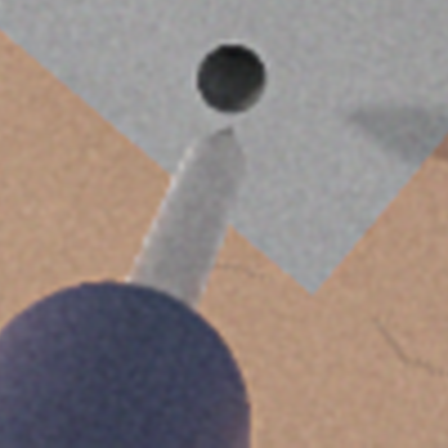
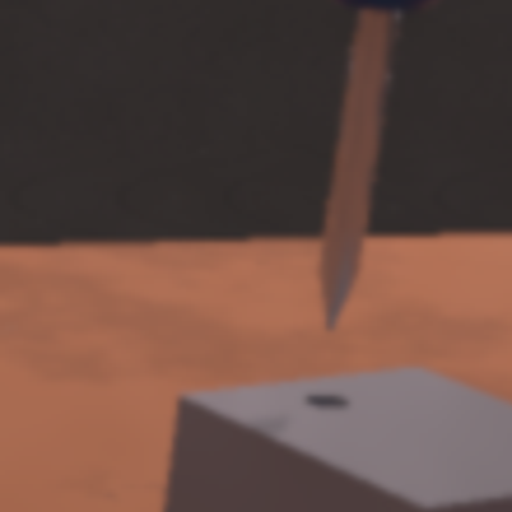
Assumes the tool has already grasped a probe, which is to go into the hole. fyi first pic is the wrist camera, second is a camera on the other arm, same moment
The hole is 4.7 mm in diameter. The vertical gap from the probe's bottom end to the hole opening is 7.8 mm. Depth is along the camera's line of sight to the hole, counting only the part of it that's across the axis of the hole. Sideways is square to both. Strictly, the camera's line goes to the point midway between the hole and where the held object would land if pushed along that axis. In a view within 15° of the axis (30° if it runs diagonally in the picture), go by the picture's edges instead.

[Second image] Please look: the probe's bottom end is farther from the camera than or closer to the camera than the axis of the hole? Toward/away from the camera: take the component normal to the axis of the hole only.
Closer

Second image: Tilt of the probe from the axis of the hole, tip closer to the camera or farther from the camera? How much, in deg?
0 degrees

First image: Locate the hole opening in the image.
(231, 79)

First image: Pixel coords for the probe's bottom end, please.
(229, 132)

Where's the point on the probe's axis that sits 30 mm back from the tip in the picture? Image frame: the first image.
(129, 372)

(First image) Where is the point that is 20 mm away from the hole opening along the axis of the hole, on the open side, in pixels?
(177, 202)

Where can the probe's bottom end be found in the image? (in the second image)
(329, 329)

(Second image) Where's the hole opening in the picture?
(326, 401)

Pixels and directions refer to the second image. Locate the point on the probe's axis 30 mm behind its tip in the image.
(375, 31)

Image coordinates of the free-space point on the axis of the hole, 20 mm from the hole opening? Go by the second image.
(356, 210)

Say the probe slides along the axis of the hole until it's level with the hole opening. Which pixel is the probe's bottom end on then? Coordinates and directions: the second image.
(318, 403)

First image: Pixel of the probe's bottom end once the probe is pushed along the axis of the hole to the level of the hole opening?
(247, 88)
